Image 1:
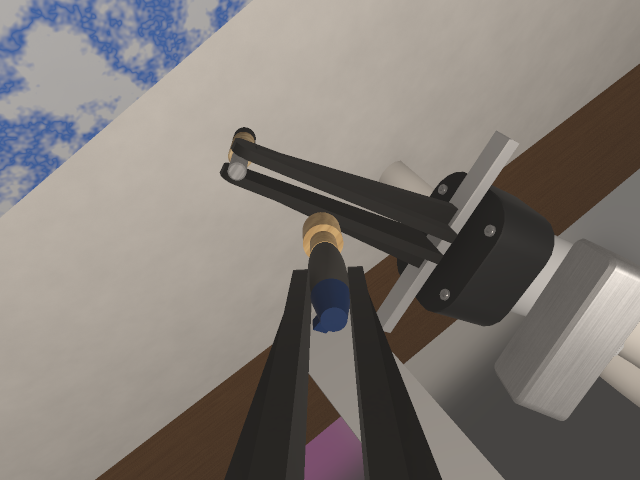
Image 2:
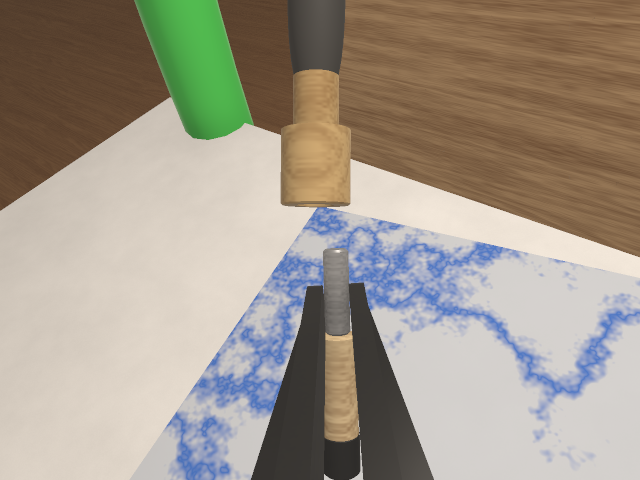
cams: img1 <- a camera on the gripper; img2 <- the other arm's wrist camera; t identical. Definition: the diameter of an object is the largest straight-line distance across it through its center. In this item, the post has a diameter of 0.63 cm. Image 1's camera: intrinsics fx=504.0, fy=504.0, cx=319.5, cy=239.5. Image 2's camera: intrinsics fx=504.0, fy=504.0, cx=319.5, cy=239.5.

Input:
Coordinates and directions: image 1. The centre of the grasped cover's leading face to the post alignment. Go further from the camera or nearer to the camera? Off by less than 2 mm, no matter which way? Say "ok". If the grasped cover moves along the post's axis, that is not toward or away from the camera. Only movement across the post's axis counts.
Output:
Nearer
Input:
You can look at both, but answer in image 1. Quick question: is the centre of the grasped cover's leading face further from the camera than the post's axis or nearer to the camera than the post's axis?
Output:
Further
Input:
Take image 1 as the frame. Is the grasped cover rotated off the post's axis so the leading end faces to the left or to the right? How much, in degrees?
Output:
Right, 2.7 degrees
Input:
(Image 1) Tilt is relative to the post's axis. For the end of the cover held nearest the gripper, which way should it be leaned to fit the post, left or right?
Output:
right
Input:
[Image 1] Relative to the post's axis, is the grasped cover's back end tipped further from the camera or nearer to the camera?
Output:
Nearer
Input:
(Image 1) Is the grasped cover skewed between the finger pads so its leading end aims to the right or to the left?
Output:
Left
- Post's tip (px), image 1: (236, 172)
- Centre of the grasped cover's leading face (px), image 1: (321, 229)
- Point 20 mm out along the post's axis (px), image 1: (232, 189)
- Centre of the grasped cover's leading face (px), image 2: (315, 205)
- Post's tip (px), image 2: (335, 248)
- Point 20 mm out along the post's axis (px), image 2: (333, 166)
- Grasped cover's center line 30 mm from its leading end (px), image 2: (316, 38)
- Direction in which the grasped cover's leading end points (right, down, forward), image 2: [0.00, 1.00, 0.00]
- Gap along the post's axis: 1.09 cm
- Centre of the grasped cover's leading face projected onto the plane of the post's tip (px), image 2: (317, 265)
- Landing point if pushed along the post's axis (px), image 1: (318, 218)
